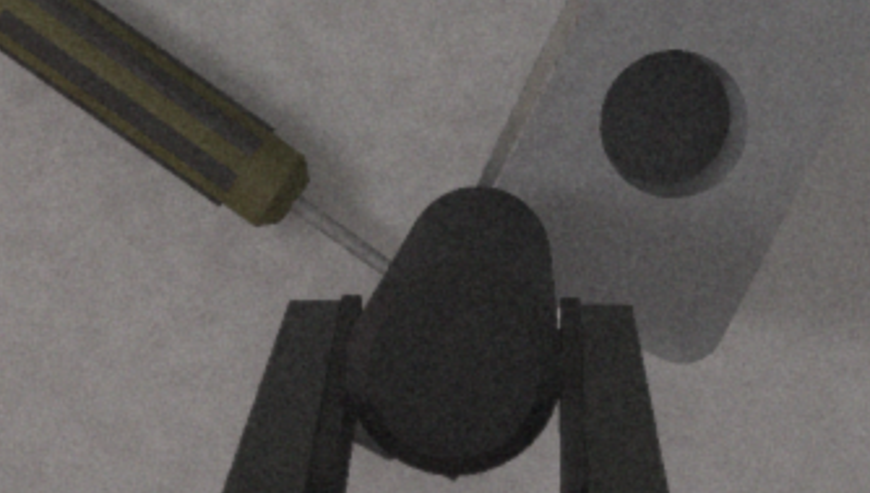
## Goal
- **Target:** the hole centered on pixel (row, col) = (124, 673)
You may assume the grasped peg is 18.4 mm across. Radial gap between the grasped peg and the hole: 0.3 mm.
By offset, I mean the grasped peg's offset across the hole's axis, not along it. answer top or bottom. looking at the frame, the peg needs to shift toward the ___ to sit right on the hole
top
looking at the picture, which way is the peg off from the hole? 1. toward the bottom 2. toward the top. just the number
1
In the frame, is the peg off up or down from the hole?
down
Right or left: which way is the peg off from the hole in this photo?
It's off to the left.
